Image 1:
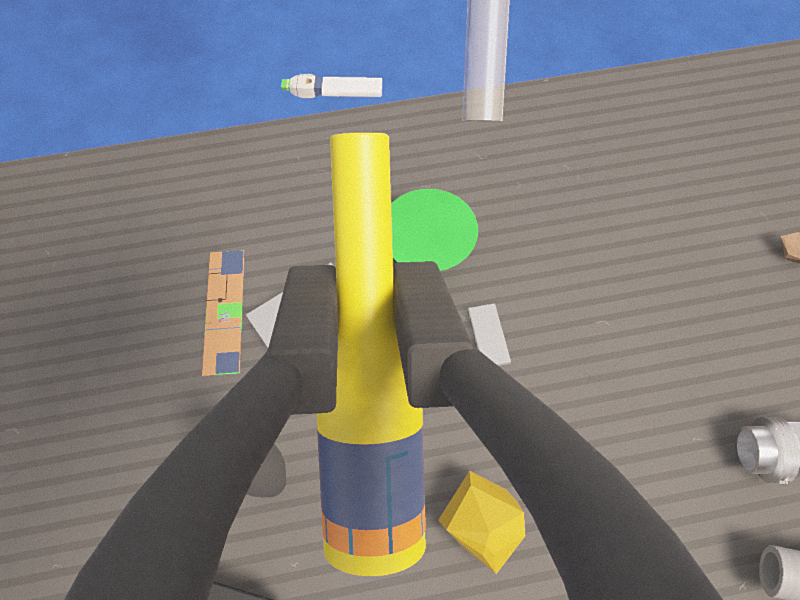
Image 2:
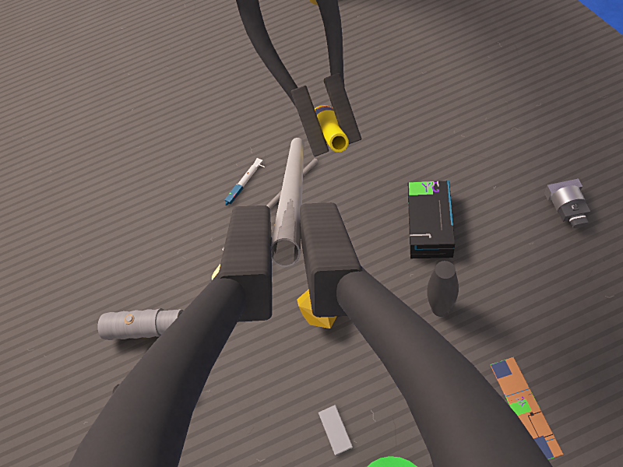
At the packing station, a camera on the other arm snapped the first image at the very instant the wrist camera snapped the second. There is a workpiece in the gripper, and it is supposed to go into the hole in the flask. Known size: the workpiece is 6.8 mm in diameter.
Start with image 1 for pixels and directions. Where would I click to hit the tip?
(482, 120)
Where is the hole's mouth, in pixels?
(359, 135)
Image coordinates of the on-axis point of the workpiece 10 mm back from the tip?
(485, 58)
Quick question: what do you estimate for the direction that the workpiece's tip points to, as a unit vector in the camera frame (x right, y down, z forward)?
[-0.03, 0.97, 0.23]
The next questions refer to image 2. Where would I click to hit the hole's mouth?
(338, 142)
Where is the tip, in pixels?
(297, 144)
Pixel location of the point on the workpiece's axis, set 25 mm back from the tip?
(296, 151)
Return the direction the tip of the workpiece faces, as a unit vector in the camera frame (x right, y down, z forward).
[-0.01, -0.31, 0.95]
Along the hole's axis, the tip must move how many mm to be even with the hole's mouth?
1.4 mm
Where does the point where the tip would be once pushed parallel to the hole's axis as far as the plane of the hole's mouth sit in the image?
(297, 143)
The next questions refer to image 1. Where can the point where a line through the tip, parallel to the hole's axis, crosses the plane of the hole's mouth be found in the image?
(482, 129)
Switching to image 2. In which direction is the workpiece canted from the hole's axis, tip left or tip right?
right
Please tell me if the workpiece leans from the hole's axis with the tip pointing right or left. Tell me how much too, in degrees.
right, 4 degrees
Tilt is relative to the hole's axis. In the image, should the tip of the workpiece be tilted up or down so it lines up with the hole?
up
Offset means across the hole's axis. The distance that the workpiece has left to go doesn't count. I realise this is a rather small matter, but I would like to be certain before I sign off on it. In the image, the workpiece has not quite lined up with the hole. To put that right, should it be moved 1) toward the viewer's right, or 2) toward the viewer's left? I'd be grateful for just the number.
1
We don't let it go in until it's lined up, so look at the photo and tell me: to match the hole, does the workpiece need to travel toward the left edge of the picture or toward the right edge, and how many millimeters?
Toward the right edge, 22.0 mm
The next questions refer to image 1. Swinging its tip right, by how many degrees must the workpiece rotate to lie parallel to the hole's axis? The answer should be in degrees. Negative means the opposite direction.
3
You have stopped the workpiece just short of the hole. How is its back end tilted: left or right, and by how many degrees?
Right, 3°
